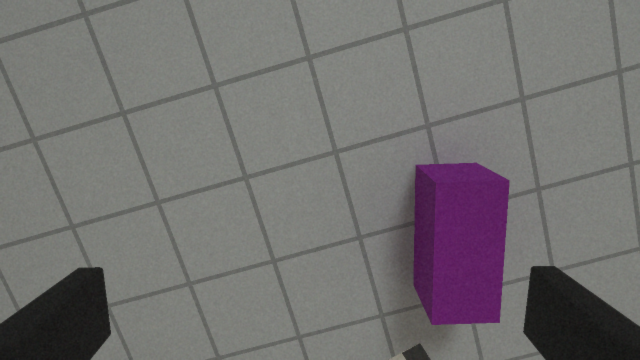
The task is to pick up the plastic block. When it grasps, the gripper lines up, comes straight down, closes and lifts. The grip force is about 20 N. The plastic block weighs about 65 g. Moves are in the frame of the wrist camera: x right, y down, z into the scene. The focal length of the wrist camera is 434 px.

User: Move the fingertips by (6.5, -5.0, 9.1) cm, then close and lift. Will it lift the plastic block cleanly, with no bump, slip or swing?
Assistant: No.
